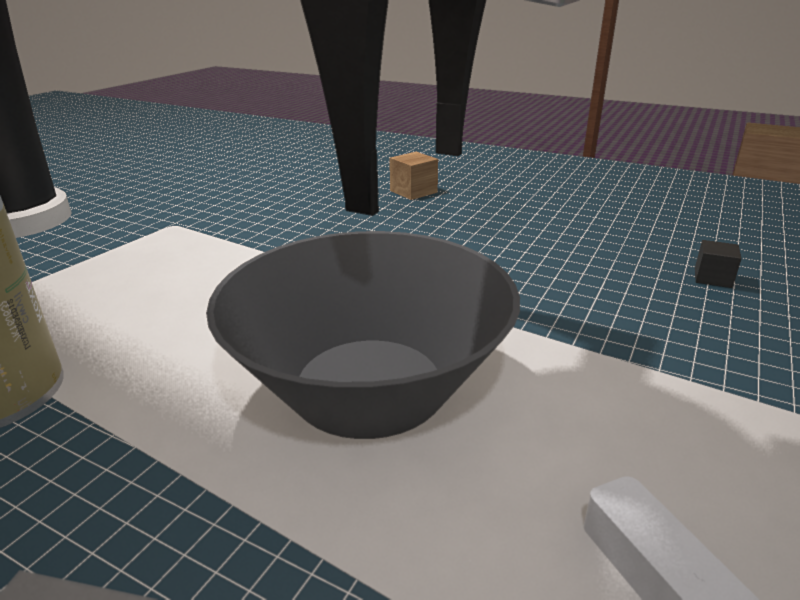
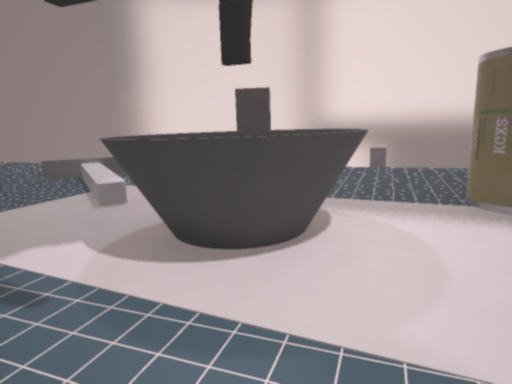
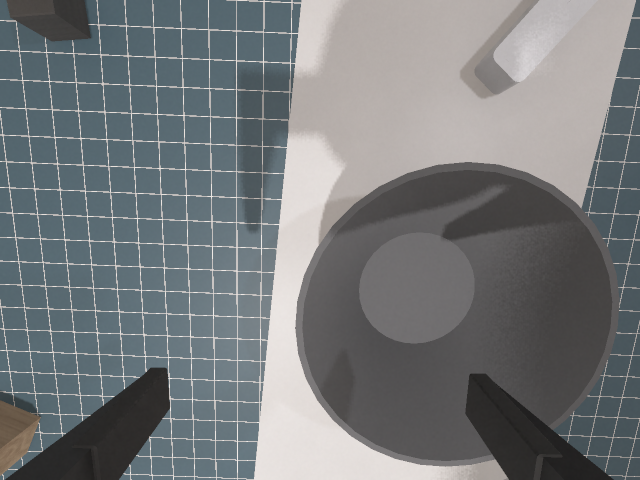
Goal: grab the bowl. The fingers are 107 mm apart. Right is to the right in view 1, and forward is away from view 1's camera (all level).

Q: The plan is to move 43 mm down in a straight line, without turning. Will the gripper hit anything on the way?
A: No
